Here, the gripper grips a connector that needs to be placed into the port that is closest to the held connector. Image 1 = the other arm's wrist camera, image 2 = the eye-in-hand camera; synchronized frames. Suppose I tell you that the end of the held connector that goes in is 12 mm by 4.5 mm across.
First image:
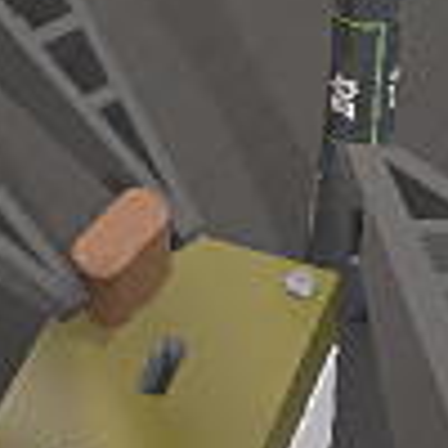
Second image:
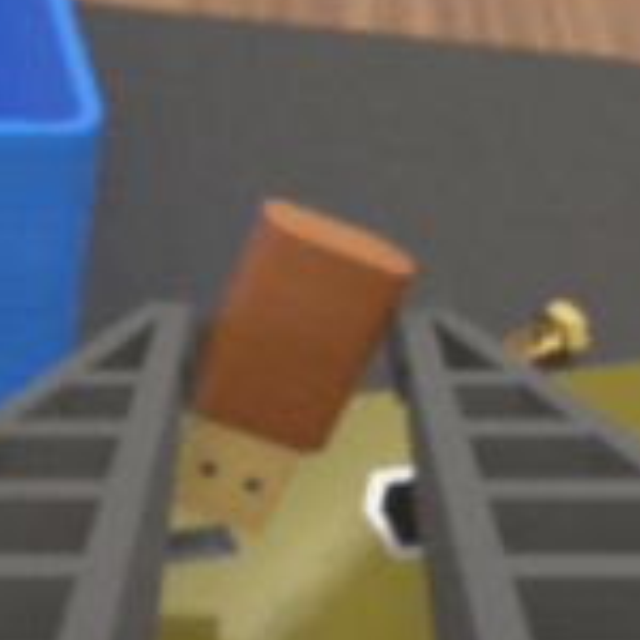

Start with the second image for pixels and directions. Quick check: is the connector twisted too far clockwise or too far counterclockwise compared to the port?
clockwise

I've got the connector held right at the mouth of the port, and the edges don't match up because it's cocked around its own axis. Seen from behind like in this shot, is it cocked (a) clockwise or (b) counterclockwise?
a

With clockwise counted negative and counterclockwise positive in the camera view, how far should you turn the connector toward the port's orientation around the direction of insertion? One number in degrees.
+21°

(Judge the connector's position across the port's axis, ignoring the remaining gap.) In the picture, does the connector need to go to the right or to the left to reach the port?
It needs to go to the left.

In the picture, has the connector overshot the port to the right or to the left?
It has overshot to the right.

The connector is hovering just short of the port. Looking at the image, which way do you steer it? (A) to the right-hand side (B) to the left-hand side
B

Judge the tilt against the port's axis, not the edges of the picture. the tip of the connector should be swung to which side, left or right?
right

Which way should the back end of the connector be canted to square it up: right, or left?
It should be canted left.

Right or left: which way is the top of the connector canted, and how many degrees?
Right, 13 degrees

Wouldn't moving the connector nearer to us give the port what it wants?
No

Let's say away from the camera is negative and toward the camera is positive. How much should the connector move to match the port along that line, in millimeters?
-5 mm

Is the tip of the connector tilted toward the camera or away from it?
toward
